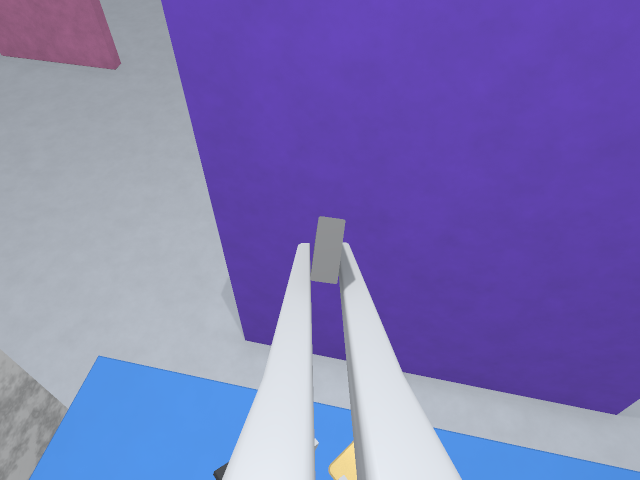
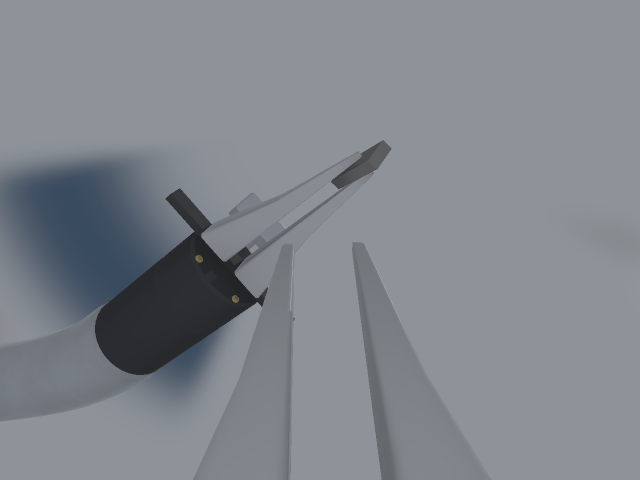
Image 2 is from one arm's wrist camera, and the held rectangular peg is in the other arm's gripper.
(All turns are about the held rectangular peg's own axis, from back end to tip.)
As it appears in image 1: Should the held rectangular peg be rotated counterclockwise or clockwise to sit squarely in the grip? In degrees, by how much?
8.9° counterclockwise
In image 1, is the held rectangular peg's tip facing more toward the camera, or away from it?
away
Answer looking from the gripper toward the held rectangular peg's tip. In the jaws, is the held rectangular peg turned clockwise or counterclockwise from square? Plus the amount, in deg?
8.9° clockwise
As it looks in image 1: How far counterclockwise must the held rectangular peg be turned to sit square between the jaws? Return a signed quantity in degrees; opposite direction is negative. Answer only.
8.9
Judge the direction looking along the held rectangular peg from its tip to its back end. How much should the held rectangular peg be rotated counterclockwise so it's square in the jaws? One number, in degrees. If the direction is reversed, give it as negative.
-8.9
